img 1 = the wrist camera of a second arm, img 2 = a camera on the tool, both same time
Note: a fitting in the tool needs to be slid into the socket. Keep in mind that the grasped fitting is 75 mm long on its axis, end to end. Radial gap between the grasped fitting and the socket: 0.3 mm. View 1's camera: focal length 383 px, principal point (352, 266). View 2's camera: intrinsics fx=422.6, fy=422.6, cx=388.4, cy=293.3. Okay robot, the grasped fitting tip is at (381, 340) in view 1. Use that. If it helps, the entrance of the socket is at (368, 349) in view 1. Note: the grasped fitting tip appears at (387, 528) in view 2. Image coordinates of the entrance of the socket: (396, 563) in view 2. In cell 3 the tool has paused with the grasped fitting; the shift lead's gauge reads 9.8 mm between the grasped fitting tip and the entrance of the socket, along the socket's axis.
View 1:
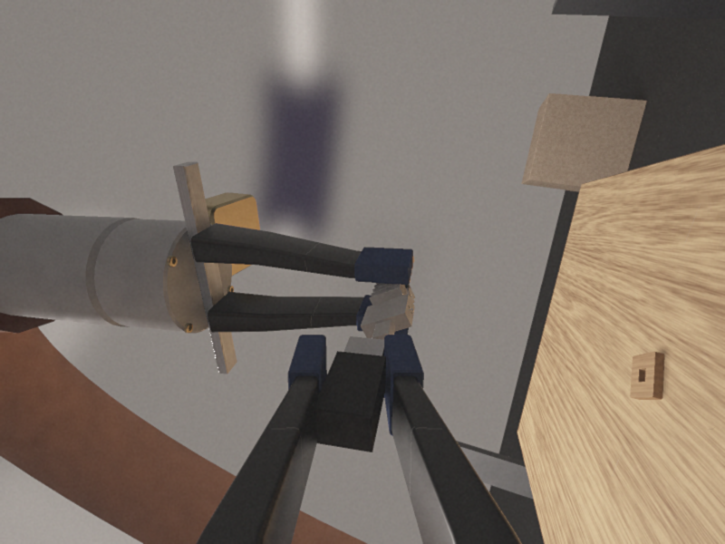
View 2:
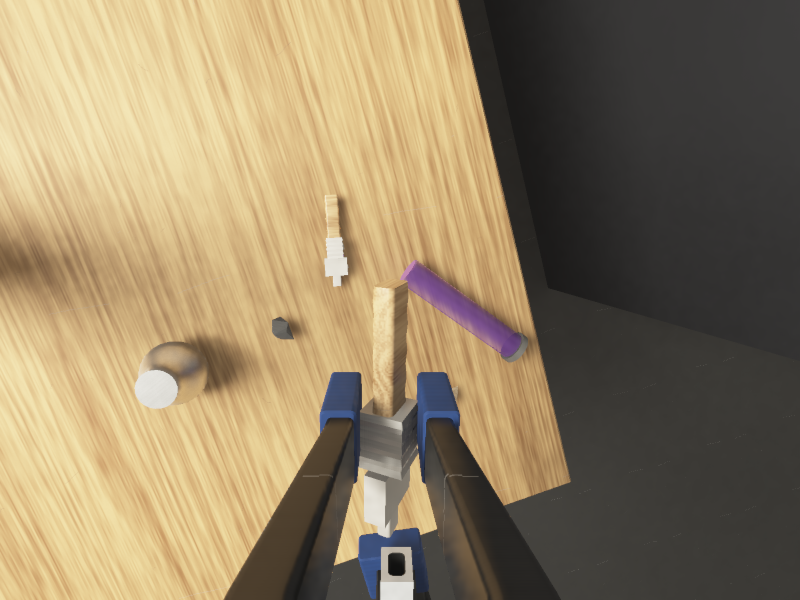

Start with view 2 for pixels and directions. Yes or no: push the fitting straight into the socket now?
No. Turn the fitting 24.2° counterclockwise, as seen from its back end. Shift the fitting 3 mm right and 3 mm towards the camera. Then guide it straight in.

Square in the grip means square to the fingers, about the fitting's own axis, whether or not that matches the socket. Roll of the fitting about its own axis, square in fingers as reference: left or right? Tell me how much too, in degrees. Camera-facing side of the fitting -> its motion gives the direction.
24.2° left

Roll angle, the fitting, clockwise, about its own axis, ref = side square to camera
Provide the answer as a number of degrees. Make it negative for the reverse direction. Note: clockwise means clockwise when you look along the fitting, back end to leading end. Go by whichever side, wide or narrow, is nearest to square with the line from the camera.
+23.4

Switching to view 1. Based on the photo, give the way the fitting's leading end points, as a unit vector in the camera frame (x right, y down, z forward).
[-0.22, 0.41, -0.88]

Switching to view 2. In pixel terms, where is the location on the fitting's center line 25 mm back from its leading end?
(388, 455)

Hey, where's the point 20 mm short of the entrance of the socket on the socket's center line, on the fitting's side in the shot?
(397, 507)

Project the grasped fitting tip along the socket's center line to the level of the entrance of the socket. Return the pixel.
(387, 555)

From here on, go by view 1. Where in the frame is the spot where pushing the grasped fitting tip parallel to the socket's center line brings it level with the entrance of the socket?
(377, 357)
